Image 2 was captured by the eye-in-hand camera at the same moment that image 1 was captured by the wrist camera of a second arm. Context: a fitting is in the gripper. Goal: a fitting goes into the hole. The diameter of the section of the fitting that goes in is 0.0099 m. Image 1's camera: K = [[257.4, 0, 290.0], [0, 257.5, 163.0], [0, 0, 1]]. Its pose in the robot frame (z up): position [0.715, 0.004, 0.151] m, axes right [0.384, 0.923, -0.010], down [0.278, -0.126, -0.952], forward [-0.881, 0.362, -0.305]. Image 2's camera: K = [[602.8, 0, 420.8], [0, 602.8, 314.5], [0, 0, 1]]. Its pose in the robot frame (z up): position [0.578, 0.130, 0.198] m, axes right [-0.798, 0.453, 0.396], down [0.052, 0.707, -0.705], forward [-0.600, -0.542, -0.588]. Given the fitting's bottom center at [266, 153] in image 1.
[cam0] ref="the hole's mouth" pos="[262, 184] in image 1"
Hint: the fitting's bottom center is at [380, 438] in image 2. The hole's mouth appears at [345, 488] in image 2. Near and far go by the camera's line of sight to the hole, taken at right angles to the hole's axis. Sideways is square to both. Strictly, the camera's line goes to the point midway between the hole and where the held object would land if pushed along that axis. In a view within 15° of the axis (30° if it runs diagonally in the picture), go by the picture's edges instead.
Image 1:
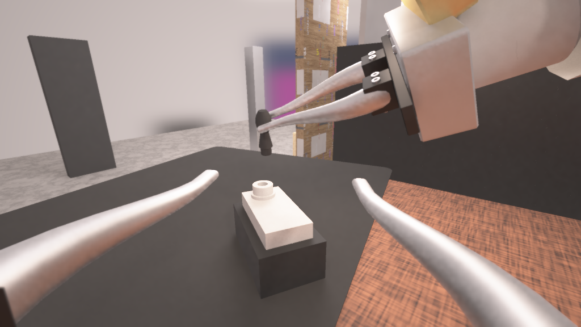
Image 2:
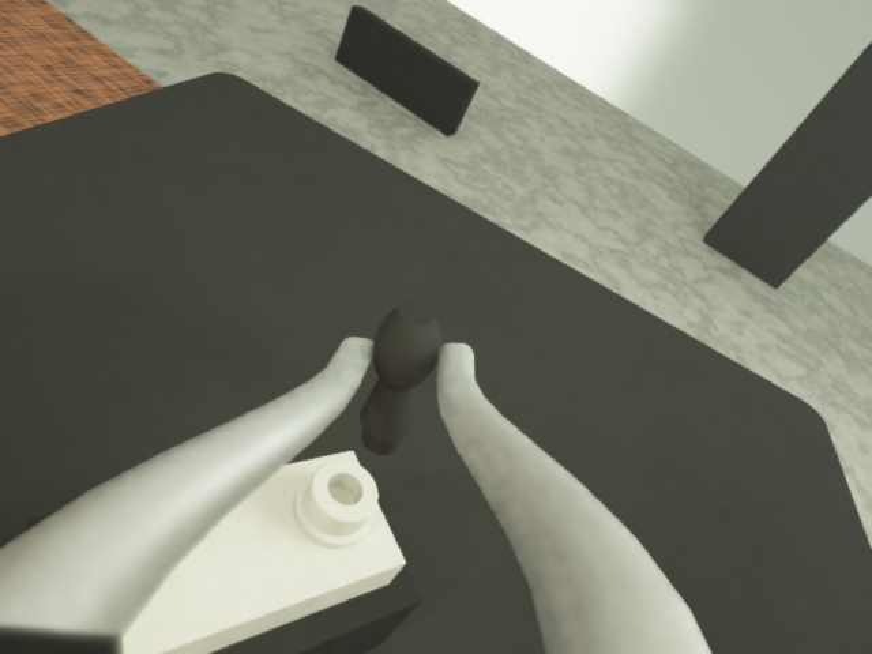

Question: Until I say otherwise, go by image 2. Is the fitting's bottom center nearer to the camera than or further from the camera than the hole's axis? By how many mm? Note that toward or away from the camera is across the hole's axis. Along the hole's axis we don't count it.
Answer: nearer, 4.9 mm

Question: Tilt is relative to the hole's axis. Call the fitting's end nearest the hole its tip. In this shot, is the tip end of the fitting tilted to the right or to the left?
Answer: It's tilted to the right.
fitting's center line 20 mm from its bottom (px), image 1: [264, 132]
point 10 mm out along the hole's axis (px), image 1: [262, 173]
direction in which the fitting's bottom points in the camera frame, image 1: [0.04, 0.88, 0.48]
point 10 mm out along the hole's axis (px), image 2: [357, 468]
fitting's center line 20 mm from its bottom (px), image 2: [397, 381]
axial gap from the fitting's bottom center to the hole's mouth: 29.8 mm
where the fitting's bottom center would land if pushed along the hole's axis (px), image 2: [341, 504]
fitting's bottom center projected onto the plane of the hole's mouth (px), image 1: [267, 184]

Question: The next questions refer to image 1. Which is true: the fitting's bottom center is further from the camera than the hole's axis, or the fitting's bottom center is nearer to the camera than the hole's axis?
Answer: nearer

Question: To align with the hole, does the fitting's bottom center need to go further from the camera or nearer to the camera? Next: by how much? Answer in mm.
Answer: further, 1.9 mm
